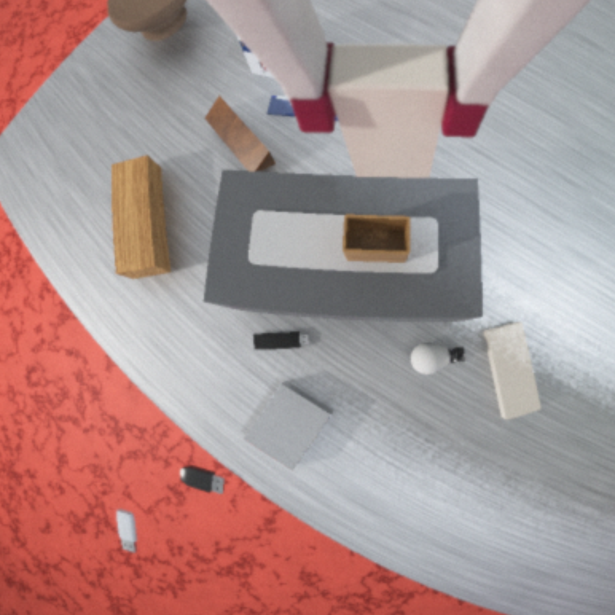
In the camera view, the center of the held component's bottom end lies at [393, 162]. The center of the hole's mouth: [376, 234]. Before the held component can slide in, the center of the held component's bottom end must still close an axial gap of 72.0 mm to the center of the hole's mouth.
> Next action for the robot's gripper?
Tilt the held component's top 3° to the right and 4° toward the top of the picture, pivoting on its leading end. Shift the held component 6 mm to the left and 11 mm toward the bottom of the picture. Then push it straight in.
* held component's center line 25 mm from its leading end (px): [392, 137]
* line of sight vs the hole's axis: 13°
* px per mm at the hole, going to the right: 1.9
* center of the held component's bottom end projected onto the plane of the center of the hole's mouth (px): [388, 214]
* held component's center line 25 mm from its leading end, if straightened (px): [395, 132]
